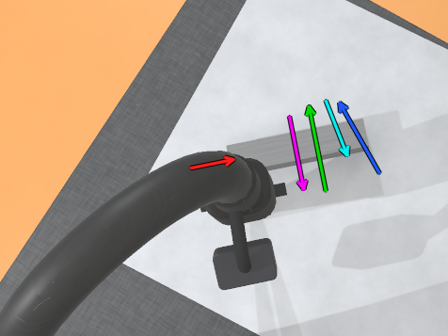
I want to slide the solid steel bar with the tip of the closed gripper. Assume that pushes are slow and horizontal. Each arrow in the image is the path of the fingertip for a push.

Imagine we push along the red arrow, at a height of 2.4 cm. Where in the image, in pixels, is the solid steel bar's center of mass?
(298, 148)

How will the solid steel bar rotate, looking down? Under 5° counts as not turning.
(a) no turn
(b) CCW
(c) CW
a
